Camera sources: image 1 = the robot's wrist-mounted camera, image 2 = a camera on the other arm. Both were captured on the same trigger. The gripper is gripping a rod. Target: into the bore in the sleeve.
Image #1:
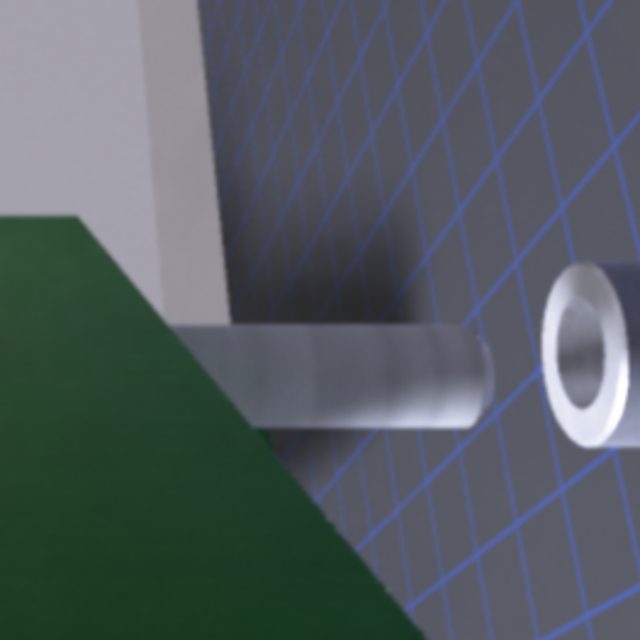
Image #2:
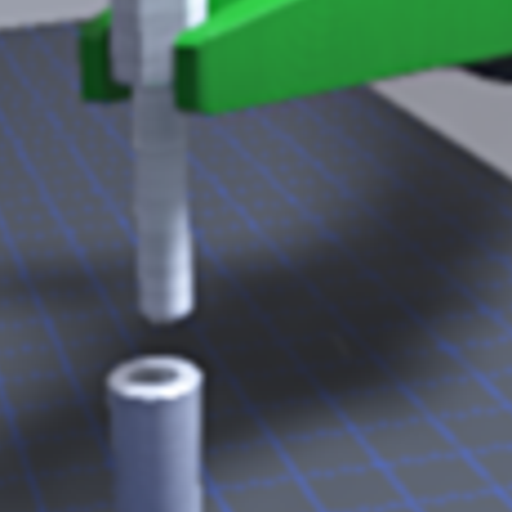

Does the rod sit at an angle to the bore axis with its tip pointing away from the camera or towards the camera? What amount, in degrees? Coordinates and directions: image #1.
0°
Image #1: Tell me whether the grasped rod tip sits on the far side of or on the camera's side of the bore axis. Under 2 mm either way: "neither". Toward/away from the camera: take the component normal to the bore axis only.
camera's side
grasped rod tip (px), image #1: [480, 375]
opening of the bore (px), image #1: [579, 353]
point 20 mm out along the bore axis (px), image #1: [375, 353]
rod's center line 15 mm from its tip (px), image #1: [323, 375]
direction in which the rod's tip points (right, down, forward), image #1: [1.00, 0.00, 0.05]
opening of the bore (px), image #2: [153, 376]
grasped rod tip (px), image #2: [164, 315]
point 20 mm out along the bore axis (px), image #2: [150, 274]
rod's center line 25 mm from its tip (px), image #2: [161, 180]
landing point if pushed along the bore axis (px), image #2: [166, 370]
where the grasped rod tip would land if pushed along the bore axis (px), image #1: [594, 375]
